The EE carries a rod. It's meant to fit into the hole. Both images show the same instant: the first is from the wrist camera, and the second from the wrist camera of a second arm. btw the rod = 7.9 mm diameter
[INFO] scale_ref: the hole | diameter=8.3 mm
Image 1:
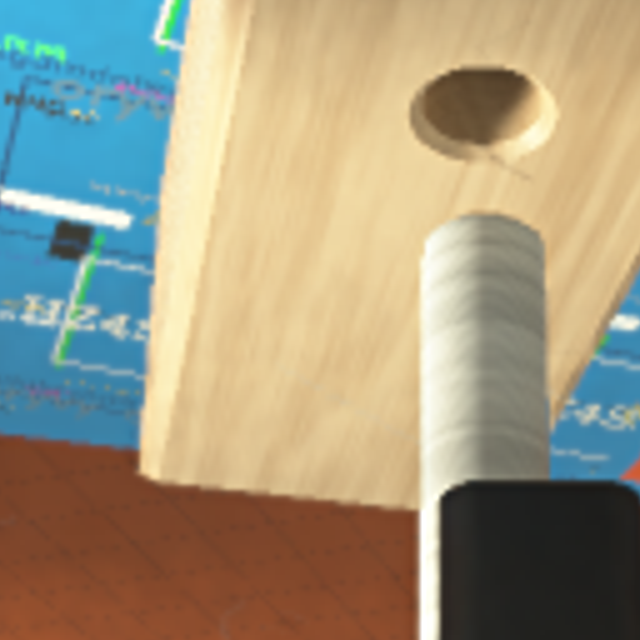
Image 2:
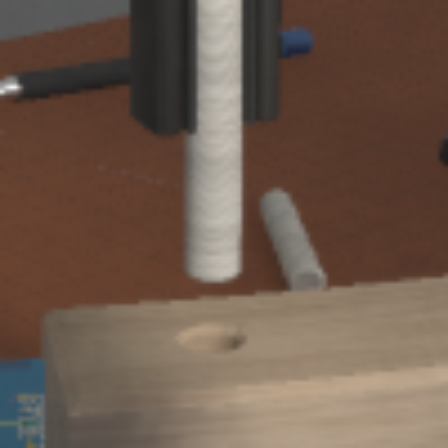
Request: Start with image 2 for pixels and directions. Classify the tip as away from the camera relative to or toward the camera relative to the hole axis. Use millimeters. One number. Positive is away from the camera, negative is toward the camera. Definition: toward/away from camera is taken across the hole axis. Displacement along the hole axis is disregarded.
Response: 0.1
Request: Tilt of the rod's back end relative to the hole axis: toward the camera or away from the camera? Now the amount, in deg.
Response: 0°
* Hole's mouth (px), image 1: (482, 116)
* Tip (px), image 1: (484, 239)
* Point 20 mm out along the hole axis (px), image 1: (484, 368)
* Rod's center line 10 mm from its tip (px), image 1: (485, 370)
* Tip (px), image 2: (212, 275)
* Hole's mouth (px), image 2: (211, 338)
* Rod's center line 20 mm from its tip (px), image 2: (213, 144)
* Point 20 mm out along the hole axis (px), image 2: (213, 211)
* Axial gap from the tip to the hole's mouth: 10.1 mm
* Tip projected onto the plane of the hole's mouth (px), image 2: (211, 338)
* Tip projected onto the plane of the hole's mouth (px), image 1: (483, 116)
